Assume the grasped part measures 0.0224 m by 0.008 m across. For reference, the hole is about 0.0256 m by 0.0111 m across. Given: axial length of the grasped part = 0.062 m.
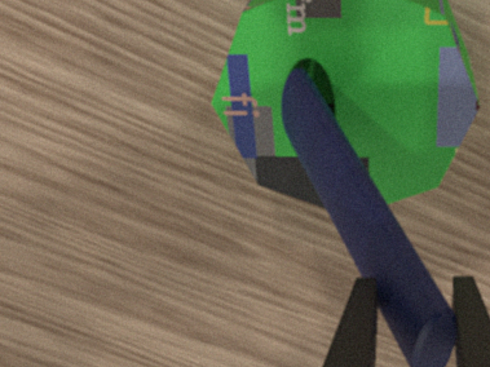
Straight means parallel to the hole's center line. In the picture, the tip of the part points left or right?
left
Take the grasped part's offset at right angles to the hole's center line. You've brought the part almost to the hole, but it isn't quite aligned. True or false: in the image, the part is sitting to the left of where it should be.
True
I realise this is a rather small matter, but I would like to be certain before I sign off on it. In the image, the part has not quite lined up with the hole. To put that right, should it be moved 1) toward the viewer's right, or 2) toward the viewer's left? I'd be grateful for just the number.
1
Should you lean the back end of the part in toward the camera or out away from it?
toward
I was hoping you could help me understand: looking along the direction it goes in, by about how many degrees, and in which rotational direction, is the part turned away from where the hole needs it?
2° counterclockwise
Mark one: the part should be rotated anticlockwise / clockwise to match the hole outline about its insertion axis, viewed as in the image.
clockwise
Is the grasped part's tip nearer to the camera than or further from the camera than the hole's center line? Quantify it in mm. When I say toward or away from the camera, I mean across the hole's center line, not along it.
2.8 mm nearer
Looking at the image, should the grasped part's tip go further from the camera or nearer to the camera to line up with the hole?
Further
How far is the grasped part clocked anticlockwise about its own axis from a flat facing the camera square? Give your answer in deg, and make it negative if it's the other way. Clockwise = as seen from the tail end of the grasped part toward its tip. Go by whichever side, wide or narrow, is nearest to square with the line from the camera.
-19
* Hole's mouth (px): (310, 112)
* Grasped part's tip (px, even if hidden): (297, 106)
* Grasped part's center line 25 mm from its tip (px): (344, 188)
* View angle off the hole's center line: 27°
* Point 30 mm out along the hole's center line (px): (290, 183)
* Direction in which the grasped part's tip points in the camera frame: [-0.46, -0.64, 0.62]
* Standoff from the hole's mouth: 4.6 mm
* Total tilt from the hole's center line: 32°
